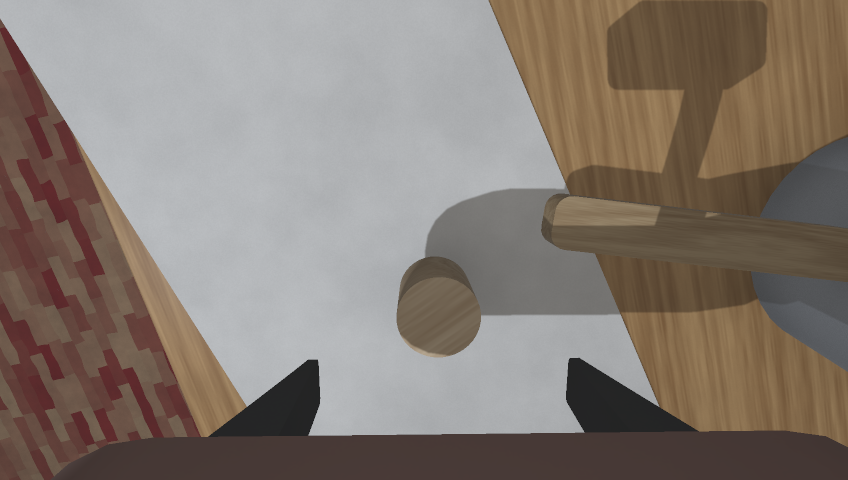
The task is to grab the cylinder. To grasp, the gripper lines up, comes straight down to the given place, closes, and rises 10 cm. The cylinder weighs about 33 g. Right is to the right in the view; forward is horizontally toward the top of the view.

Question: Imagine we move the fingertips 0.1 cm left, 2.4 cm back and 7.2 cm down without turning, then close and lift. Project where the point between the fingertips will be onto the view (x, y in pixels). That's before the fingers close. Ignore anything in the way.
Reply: (432, 352)

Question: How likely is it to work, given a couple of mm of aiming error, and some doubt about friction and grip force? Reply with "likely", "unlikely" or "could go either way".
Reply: unlikely

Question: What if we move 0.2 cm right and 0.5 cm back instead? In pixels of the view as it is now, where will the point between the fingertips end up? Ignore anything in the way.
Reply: (449, 393)

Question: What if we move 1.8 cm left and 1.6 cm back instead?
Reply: (391, 423)

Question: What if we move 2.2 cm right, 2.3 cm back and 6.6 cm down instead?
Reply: (478, 353)

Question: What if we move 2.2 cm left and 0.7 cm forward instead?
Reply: (379, 360)

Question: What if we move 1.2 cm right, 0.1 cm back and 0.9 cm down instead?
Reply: (475, 368)

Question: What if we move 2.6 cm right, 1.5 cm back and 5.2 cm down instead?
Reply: (490, 351)
